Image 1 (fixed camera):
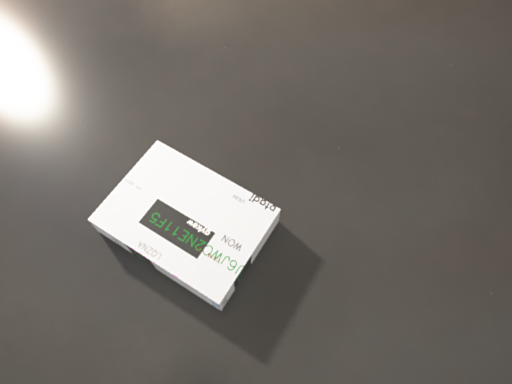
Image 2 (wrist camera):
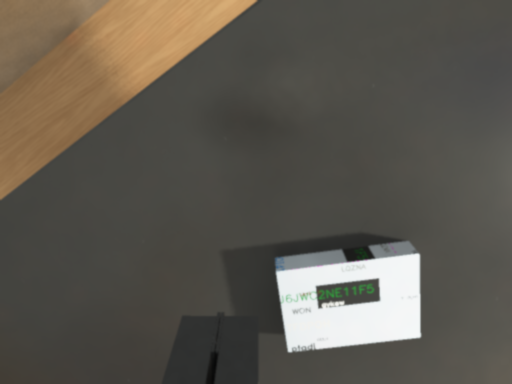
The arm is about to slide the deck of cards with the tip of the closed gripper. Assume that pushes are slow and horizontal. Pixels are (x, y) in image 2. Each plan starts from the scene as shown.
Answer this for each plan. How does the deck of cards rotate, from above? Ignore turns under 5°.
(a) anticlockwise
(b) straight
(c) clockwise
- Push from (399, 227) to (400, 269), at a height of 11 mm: c
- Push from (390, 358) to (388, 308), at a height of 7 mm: a
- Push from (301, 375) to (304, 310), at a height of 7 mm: c
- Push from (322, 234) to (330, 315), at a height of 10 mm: a
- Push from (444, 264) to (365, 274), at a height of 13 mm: a
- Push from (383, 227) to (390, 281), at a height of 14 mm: c
